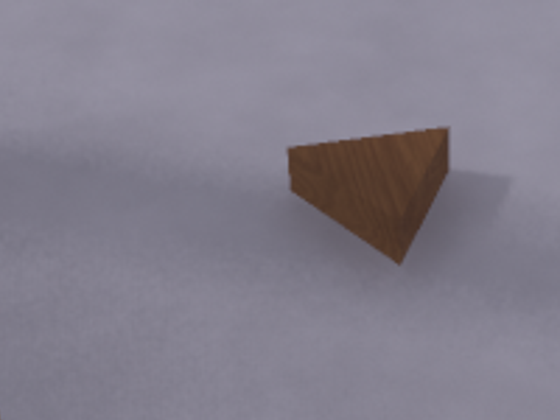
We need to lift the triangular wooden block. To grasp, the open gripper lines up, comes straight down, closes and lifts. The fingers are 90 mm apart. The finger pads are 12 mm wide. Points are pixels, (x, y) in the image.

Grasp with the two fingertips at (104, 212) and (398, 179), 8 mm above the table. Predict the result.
A finger hits the triangular wooden block on the way in.
